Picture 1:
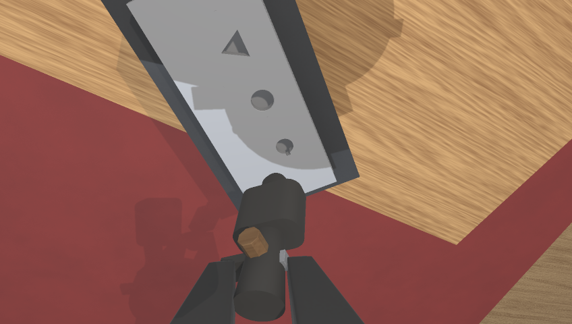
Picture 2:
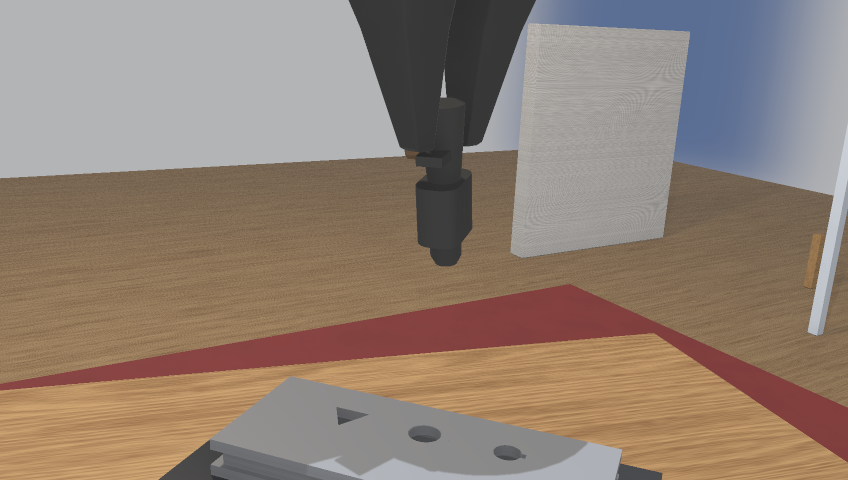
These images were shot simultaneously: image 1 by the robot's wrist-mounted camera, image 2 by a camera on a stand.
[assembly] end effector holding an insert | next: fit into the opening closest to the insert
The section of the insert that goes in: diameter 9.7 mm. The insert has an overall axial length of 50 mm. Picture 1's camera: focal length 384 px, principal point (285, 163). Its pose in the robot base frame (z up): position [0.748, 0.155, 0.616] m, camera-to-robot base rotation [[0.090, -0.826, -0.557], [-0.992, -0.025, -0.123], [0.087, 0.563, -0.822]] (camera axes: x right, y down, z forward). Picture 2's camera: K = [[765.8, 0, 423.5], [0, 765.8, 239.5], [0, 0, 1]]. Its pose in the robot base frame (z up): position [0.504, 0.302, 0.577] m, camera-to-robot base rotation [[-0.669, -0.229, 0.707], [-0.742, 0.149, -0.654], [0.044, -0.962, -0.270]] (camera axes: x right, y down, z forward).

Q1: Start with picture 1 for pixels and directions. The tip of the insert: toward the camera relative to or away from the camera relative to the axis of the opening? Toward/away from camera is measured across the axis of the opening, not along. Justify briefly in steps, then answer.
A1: Picture 1: tip at (276, 180), opening at (262, 100)
Picture 2: tip at (446, 261), opening at (424, 433)
Let g be the gap along the axis, d the offset away from picture 1's camera, and s the offset to the right in picture 1
s ≈ 2.4 mm
In picture 1 it looks 28.3 mm out along the axis: 0.42 g + 0.91 d - 0.01 s = 28.3
In picture 2 it looks 52.1 mm out along the axis: 0.87 g - 0.3 d + 0.39 s = 52.1
Solving: g = 60.0 mm, d = 3.4 mm
So: Away
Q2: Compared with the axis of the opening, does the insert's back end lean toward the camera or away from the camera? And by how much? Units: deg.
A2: Away, 2°
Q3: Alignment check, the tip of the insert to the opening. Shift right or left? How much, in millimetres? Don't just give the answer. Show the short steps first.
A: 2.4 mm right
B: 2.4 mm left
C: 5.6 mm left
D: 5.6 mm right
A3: Tip at (276, 180), opening at (262, 100)
Gap along the axis ≈ 60.0 mm
Pushed straight in, it lands at (268, 106)
Its miss has a component of 5.0 px right
Scale that way ≈ 2.08 px/mm
Offset = 5.0 / 2.08 = 2.4 mm
So: B
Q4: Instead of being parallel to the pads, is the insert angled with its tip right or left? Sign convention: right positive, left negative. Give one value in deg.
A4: 9
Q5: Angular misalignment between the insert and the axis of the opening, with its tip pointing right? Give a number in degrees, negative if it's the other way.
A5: 9
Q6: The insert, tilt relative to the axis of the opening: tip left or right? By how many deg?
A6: Right, 9°
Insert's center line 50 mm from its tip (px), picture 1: (258, 306)
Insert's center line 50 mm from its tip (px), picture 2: (442, 103)
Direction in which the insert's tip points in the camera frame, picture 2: [0.04, 0.91, 0.40]
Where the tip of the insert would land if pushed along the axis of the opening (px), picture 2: (436, 434)
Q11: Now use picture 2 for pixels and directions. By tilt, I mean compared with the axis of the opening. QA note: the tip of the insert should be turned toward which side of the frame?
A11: Left
